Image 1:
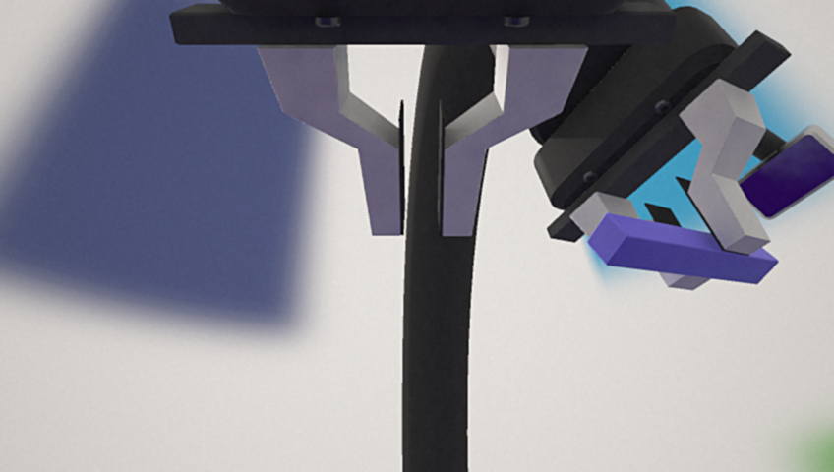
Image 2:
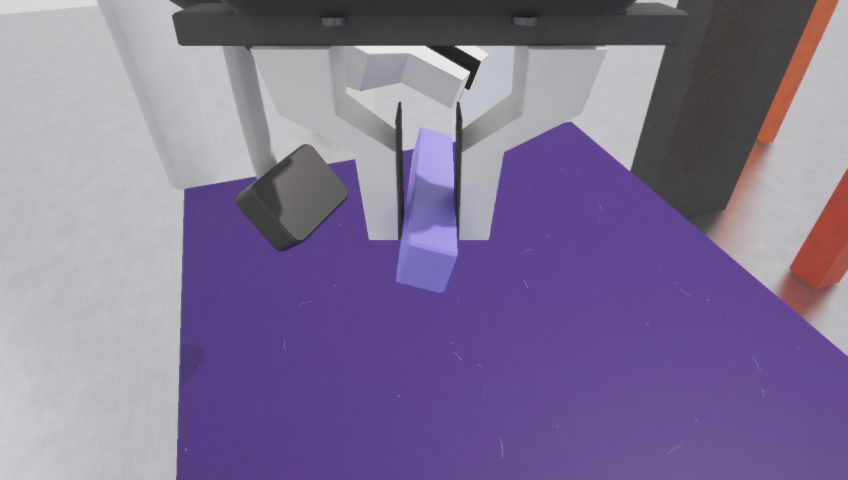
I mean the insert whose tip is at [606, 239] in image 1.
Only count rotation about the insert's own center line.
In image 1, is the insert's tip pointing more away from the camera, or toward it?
Toward
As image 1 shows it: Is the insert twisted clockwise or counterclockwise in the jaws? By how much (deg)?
15 degrees counterclockwise
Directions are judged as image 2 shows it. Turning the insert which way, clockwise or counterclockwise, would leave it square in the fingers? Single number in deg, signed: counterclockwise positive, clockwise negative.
15
